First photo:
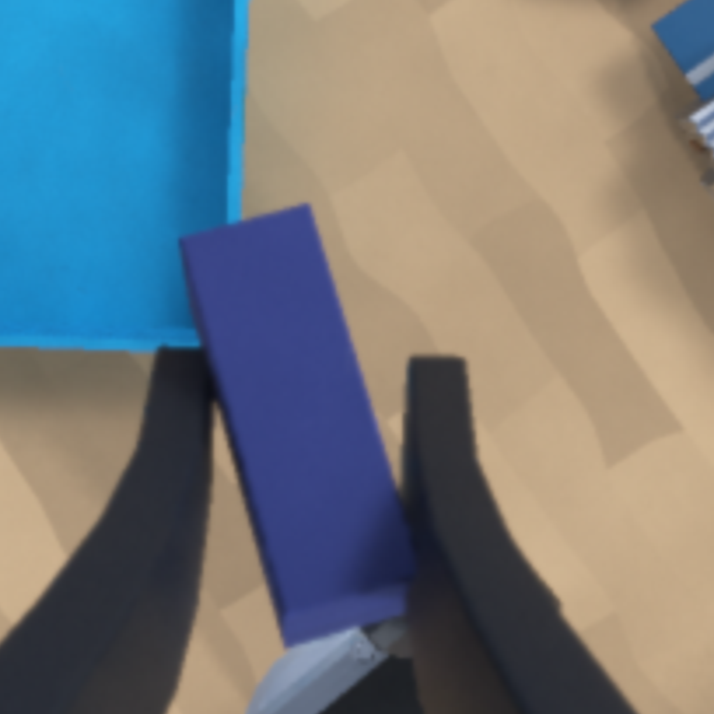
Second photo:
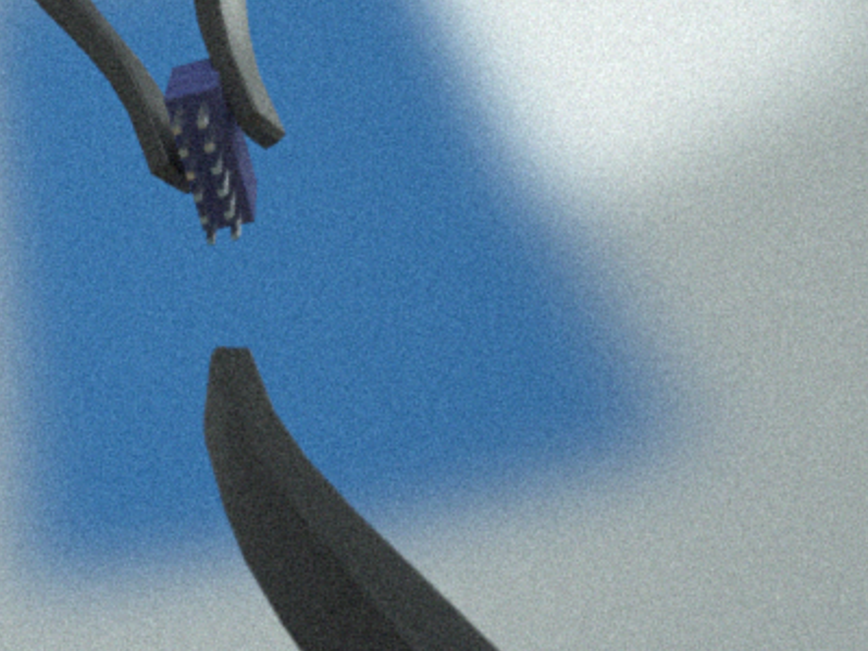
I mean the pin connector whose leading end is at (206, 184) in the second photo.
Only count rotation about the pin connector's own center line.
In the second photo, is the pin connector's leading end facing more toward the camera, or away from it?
Toward

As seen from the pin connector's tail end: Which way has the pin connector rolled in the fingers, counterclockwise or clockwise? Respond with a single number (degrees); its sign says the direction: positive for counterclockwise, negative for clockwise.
+18.3
